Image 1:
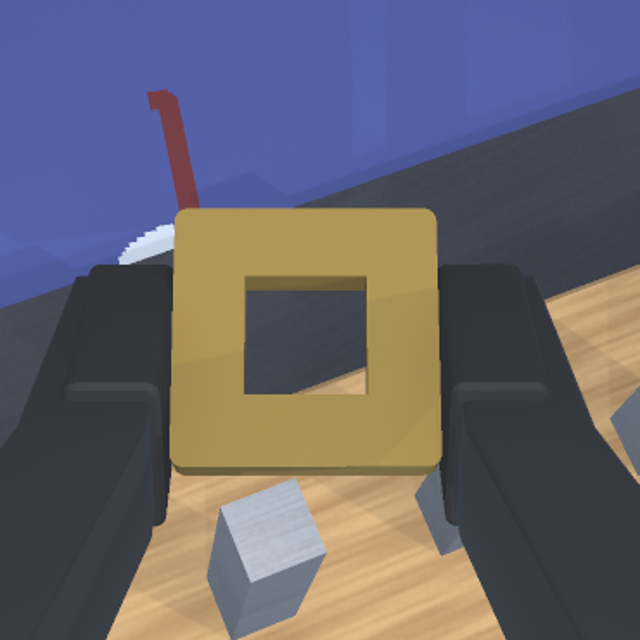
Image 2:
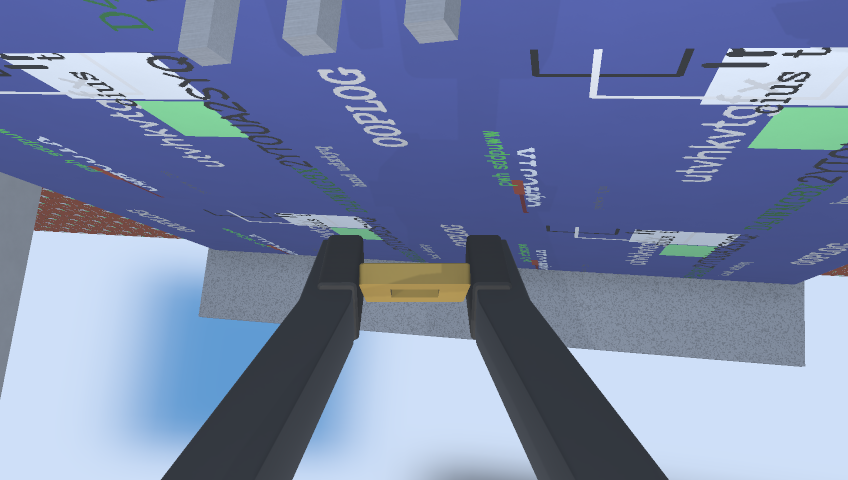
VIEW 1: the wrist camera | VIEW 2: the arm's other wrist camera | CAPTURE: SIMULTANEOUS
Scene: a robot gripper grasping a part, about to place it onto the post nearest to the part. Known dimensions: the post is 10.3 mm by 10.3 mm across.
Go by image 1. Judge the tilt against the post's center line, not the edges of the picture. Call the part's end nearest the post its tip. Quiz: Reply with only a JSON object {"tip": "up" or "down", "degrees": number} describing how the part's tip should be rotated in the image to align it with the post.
{"tip": "down", "degrees": 4}
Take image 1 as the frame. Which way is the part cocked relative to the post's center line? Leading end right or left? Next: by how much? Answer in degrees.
5 degrees right
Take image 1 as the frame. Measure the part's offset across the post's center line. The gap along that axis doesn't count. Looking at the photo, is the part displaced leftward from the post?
Yes
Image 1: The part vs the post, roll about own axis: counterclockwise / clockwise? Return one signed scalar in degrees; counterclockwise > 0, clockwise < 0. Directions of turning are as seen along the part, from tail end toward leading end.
-22
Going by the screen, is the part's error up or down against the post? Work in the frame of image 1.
The error is up on the screen.
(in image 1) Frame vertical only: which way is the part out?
Toward the top
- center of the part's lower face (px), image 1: [305, 347]
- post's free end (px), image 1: [273, 529]
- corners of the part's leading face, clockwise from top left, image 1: [178, 224], [432, 224], [438, 475], [172, 476]
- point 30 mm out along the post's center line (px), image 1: [294, 469]
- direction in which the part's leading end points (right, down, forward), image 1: [-0.01, 0.29, 0.96]
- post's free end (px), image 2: [431, 32]
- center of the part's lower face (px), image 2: [414, 273]
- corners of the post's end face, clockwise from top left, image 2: [403, 23], [443, 19], [457, 39], [419, 43]
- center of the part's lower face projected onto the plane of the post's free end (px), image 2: [436, 40]
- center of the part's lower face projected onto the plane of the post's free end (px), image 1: [262, 497]
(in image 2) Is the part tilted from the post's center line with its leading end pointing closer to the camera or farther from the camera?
farther
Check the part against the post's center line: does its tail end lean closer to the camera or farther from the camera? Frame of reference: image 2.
closer
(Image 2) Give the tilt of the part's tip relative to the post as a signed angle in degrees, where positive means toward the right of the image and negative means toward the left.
-5°
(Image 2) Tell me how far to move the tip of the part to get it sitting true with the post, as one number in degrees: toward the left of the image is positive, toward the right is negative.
-5°
